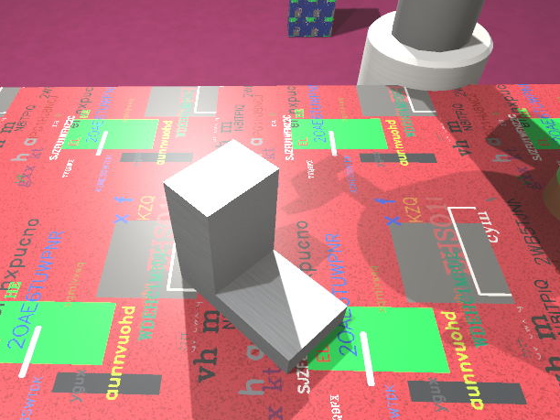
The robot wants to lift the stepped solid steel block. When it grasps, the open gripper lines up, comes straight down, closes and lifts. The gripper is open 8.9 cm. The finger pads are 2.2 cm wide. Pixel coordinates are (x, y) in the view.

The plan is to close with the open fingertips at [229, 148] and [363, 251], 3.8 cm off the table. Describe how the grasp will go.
The fingers miss it, and close on air.
